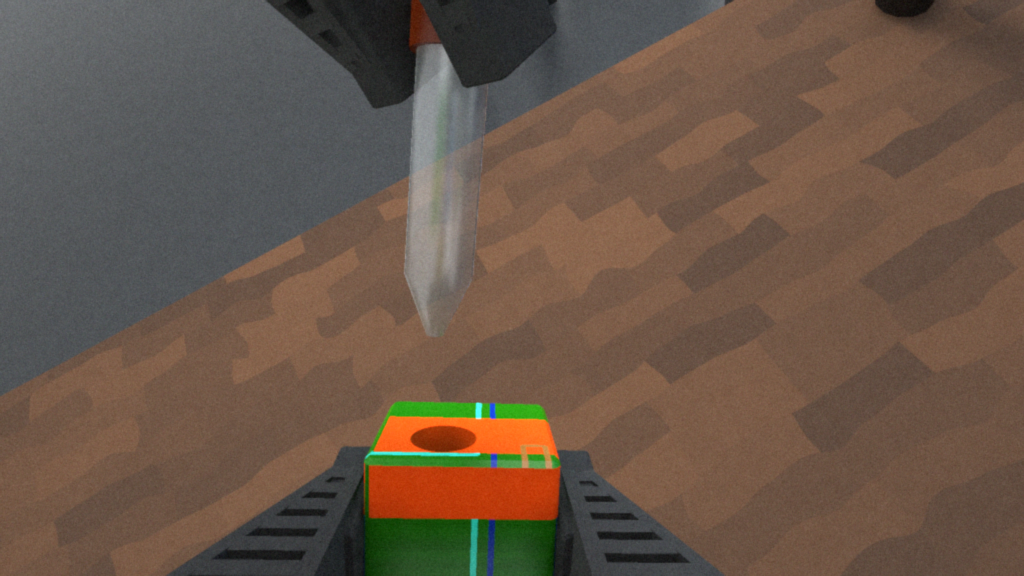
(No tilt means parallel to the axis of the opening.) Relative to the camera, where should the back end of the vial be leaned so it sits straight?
Away from the camera
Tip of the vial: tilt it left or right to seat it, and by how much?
Right by 3°
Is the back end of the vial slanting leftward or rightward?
It slants rightward.
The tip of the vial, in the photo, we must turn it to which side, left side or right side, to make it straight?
right
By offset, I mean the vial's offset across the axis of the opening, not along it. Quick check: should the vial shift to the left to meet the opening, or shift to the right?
It should shift to the right.
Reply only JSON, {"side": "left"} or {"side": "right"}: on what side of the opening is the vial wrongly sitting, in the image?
{"side": "left"}
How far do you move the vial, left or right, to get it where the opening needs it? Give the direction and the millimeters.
2.4 mm right
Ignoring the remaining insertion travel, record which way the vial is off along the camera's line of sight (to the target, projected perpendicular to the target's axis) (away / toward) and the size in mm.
Toward, 5.4 mm
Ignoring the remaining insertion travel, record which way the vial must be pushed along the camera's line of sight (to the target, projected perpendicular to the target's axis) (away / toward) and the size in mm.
Away, 5.4 mm
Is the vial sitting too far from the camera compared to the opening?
No
